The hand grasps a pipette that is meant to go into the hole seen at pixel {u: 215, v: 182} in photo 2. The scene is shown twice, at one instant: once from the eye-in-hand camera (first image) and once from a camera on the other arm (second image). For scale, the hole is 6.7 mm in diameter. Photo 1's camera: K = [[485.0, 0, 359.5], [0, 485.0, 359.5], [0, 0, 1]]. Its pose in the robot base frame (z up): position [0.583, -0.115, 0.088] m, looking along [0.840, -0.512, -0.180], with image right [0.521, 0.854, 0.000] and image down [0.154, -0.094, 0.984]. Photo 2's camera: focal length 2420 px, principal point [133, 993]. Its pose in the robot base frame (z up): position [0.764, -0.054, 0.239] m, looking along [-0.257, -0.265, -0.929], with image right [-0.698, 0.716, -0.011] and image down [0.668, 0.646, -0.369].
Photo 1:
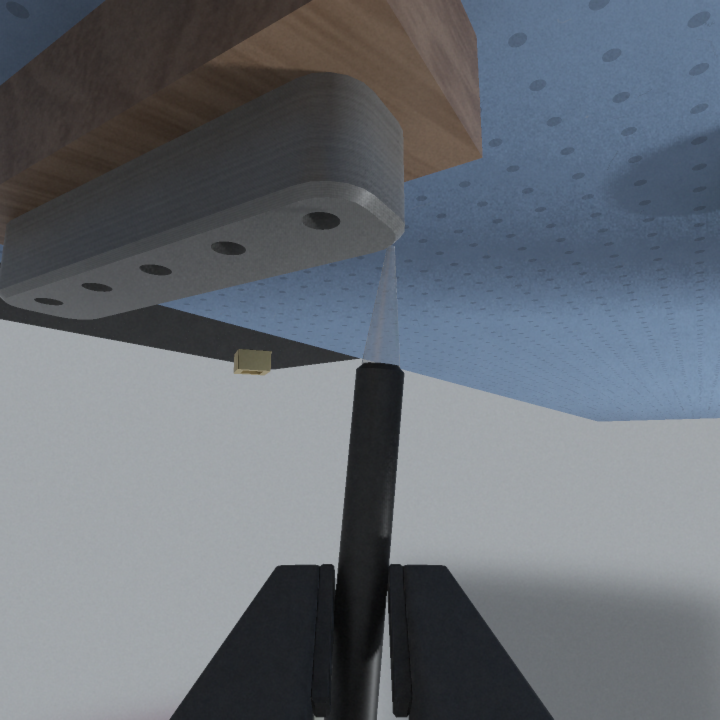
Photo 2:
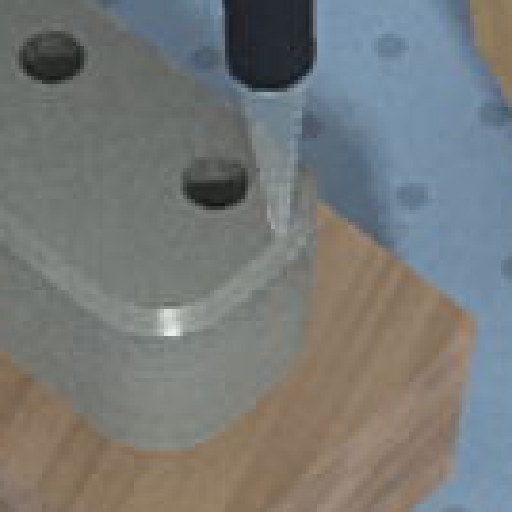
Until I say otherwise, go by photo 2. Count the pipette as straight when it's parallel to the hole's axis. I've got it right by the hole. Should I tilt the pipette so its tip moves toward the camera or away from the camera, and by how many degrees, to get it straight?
Tip away from the camera, 4°
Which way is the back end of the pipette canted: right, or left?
It's canted left.
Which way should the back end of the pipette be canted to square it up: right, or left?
It should be canted right.
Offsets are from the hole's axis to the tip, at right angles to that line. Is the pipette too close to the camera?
Yes.
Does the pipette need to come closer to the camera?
No.
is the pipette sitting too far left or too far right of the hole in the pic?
too far right
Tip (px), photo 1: [391, 246]
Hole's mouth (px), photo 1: [321, 221]
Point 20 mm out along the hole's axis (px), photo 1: [319, 334]
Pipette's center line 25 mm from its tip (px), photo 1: [377, 398]
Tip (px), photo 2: [279, 232]
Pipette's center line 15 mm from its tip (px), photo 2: [273, 108]
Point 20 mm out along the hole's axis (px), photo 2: [219, 29]
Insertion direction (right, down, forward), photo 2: [0.01, 0.37, 0.93]
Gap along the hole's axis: 6 mm
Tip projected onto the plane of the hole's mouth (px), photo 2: [276, 272]
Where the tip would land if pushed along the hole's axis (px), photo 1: [390, 213]
